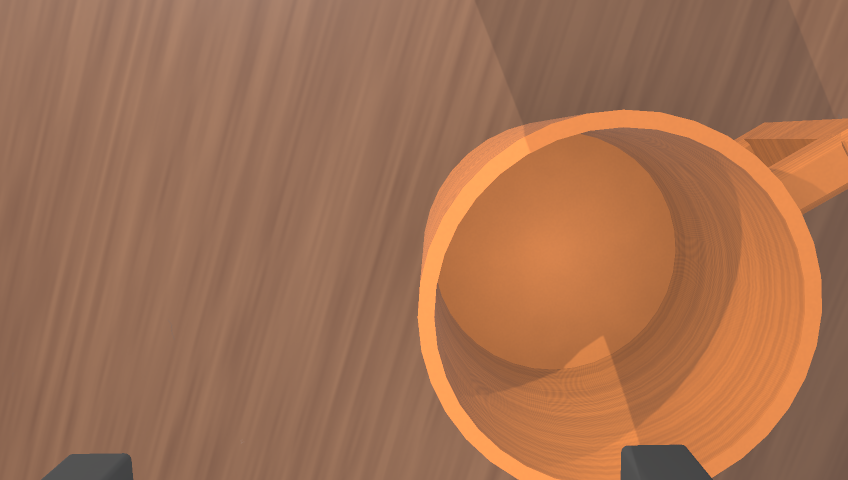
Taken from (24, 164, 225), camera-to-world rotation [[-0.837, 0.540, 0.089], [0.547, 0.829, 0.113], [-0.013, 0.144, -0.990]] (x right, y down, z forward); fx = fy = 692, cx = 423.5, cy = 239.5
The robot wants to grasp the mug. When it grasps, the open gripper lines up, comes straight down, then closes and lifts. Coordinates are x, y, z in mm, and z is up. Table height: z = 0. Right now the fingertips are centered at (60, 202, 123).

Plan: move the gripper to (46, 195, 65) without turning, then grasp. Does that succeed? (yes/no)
yes

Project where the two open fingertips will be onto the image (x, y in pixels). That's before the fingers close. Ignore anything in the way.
(267, 304) and (589, 298)

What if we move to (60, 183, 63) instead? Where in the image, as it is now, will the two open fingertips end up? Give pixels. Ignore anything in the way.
(194, 291) and (511, 285)
